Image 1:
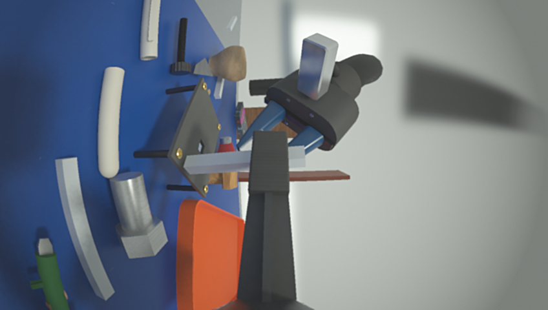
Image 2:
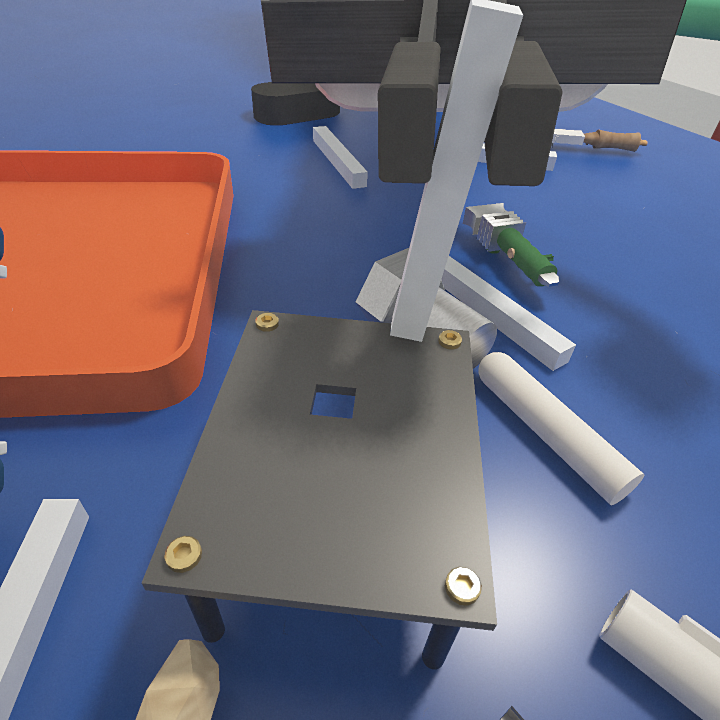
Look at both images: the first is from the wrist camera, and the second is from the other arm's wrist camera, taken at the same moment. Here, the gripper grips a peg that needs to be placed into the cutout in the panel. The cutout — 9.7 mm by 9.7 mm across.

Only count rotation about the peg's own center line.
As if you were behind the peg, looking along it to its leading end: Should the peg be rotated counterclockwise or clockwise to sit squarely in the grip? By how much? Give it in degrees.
0°
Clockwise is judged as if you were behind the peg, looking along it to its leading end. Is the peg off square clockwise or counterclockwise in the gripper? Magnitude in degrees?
0°
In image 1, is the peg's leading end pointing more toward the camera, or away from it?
away
